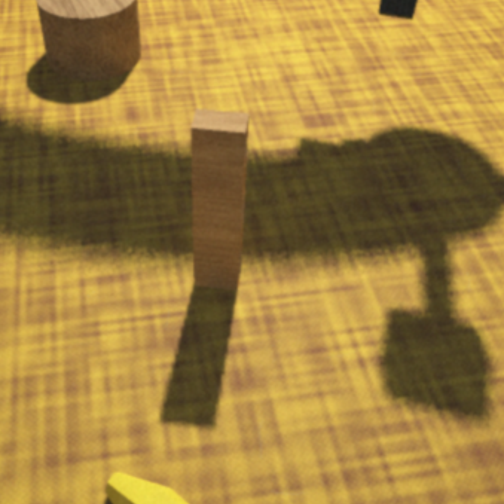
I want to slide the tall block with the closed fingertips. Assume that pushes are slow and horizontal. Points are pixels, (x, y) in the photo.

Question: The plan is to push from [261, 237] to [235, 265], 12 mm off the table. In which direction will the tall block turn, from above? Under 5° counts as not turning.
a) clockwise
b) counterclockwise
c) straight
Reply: a
